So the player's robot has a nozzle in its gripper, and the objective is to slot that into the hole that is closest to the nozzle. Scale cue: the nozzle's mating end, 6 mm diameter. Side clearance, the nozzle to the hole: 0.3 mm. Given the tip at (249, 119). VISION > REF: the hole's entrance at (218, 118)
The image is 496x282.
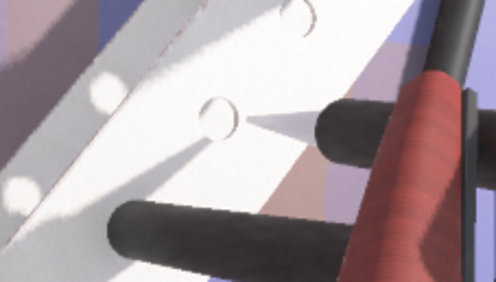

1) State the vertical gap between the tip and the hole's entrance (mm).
3.9 mm

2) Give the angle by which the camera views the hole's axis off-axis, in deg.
25.3 deg

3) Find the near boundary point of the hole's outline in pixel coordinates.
(198, 119)

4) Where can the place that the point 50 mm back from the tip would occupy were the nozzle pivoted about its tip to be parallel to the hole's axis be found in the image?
(444, 116)

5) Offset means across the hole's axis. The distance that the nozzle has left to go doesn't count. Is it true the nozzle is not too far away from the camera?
No

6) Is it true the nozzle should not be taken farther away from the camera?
Yes

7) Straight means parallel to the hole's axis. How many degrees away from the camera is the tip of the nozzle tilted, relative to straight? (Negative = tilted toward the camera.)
2.6°

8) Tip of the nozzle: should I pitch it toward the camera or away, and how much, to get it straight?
Toward, 2.6°

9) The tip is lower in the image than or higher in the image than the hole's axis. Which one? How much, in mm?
Lower, 0.2 mm

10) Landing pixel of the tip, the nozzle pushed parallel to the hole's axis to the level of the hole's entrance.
(237, 119)
